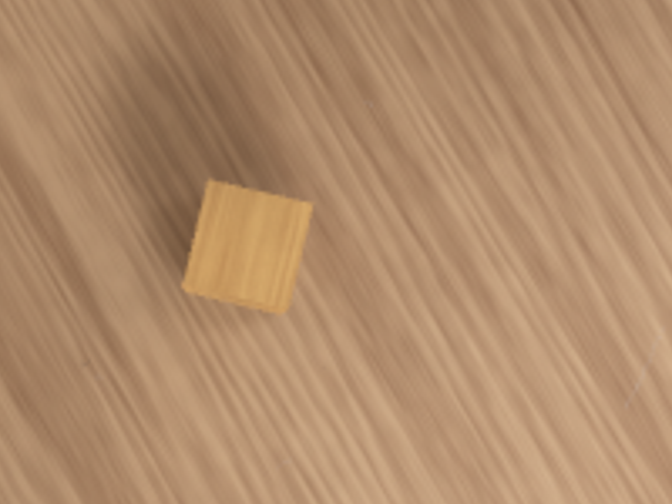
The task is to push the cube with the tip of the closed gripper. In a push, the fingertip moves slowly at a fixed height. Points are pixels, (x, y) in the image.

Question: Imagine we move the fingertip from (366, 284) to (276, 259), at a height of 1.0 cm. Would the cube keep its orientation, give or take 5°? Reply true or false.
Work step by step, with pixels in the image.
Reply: In the image, it goes mostly left.
The center of mass is at (246, 249).
The push's line passes through the center of mass.
Pushing left, through the center of mass, slides it with almost no turn.
Answer: true
